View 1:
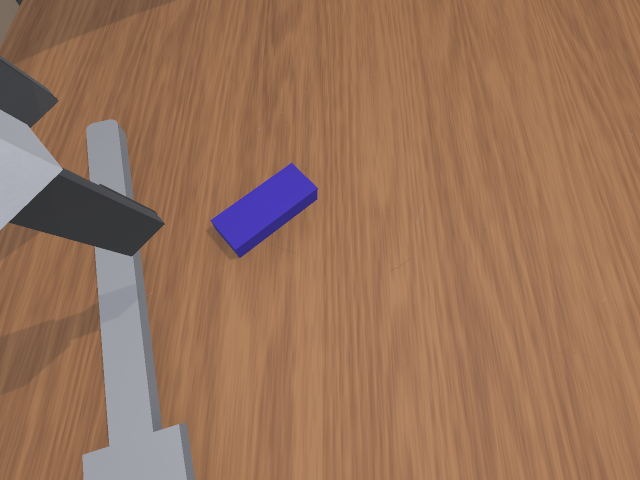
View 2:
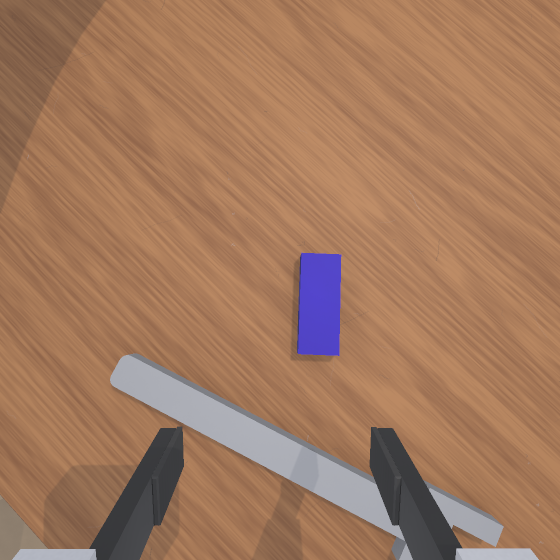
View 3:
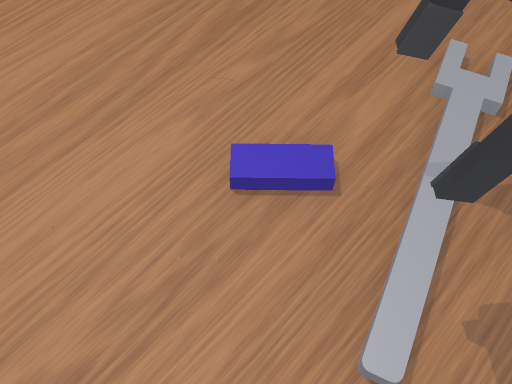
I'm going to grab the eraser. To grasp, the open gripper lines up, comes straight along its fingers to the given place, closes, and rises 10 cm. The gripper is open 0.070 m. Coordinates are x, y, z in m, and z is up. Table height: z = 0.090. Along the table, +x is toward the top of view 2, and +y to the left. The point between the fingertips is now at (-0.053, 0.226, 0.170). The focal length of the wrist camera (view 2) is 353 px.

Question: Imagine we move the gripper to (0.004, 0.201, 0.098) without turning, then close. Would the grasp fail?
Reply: No
